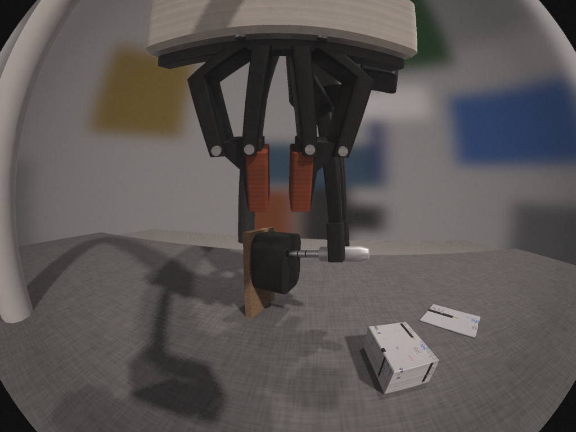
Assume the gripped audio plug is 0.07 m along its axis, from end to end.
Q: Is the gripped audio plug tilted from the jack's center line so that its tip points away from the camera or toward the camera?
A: Away
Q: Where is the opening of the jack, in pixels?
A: [287, 253]
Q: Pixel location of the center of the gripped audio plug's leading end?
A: [289, 253]
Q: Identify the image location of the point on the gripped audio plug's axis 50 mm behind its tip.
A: [344, 254]
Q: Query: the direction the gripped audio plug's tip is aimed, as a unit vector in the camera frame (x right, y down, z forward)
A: [-0.88, 0.07, 0.48]
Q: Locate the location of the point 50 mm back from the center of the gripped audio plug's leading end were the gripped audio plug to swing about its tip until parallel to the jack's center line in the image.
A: [344, 259]
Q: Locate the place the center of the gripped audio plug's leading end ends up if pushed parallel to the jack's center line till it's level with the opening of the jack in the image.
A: [287, 253]
